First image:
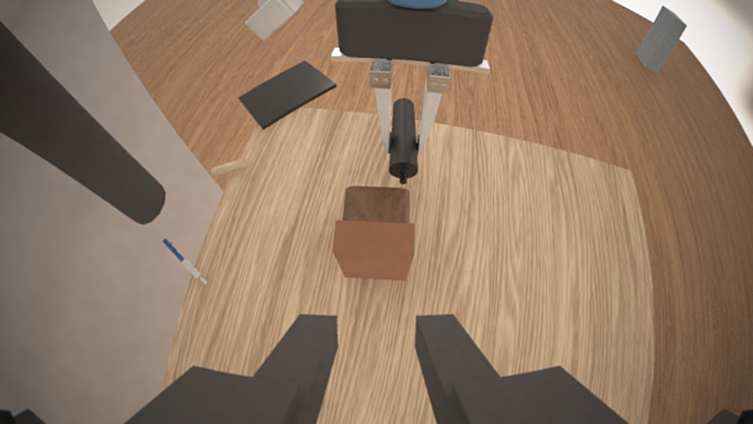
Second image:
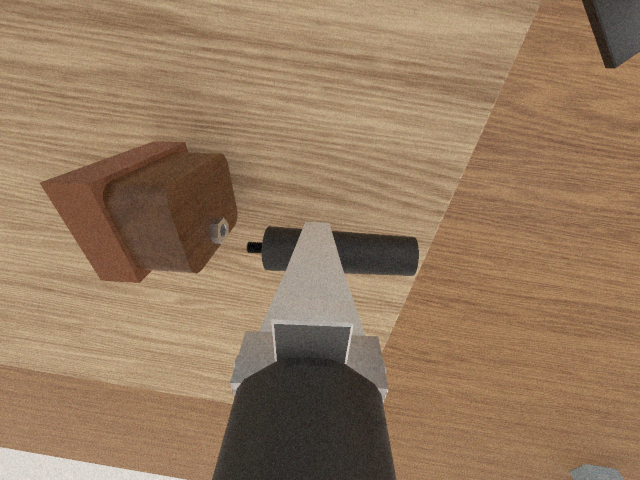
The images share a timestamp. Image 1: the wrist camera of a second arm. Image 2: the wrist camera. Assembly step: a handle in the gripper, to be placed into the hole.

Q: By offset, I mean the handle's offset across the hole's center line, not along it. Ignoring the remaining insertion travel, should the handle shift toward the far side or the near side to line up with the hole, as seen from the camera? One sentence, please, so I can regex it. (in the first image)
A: It should shift toward the far side.

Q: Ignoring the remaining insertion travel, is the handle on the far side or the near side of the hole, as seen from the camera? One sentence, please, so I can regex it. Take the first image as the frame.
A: It is on the near side.
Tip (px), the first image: [403, 182]
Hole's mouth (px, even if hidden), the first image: [393, 201]
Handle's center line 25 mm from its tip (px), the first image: [403, 162]
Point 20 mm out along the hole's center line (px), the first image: [394, 183]
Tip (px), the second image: [248, 247]
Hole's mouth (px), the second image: [223, 230]
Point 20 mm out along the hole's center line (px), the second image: [251, 232]
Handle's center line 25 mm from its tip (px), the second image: [284, 249]
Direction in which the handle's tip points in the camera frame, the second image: [-1.00, -0.05, 0.08]
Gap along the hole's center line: 18.3 mm
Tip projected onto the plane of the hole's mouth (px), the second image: [222, 245]
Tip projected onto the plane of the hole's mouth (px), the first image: [403, 198]
